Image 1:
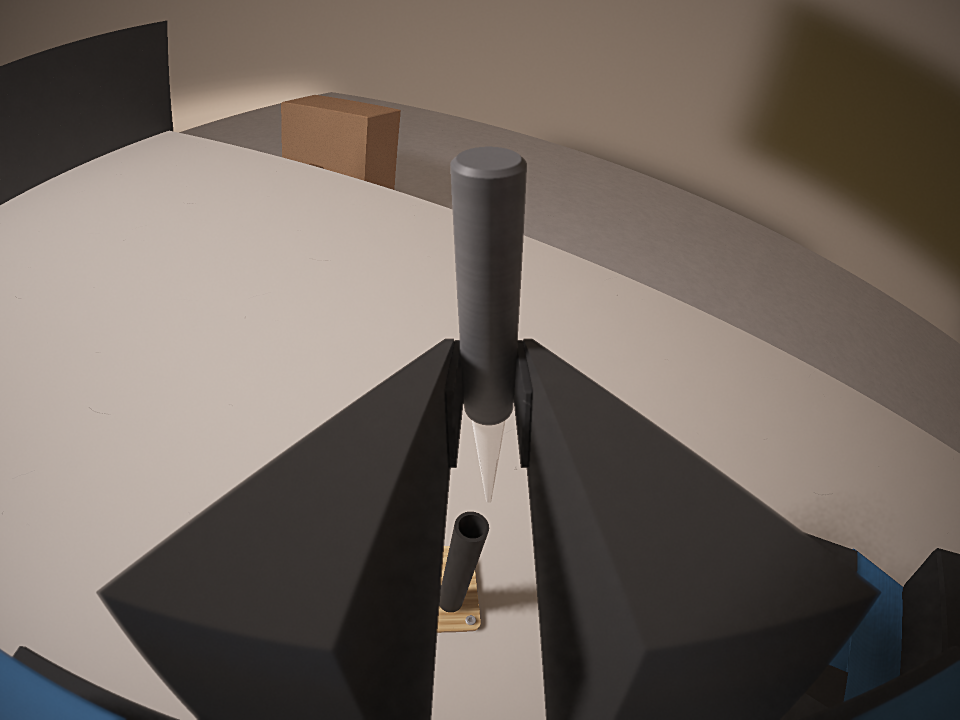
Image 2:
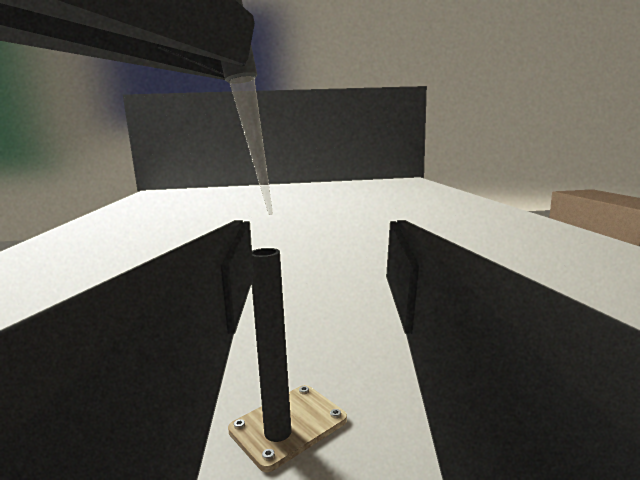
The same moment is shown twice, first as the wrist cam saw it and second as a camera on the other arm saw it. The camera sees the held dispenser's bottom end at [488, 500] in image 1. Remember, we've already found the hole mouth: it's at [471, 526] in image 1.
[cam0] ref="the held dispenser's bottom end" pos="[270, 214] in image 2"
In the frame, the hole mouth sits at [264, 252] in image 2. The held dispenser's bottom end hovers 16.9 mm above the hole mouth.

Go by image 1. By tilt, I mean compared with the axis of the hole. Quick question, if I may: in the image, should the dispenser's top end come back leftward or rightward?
It should come back 8° rightward.
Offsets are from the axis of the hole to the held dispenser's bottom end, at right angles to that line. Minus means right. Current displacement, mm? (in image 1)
-3.2 mm
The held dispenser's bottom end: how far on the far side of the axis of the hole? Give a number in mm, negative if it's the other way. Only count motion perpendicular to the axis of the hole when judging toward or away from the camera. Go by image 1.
3.2
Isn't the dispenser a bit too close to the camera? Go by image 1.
No
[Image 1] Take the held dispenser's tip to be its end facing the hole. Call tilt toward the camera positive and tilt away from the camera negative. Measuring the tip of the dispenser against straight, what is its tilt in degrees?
-7°
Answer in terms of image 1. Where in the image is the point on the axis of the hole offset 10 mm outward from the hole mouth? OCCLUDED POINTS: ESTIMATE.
[475, 514]
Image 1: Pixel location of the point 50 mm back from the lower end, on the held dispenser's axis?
[488, 417]
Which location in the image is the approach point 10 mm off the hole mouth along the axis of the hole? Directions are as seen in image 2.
[262, 229]
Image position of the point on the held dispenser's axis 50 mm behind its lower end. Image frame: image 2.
[244, 91]
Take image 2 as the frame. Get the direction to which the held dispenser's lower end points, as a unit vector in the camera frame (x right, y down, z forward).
[0.19, 0.97, 0.17]
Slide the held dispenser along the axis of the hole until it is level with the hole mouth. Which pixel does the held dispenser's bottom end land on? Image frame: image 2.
[273, 253]
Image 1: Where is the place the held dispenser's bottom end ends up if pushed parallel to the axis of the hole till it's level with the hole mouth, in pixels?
[481, 522]
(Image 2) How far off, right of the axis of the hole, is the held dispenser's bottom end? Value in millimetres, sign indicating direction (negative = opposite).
3.7
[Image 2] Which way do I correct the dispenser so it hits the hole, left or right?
left
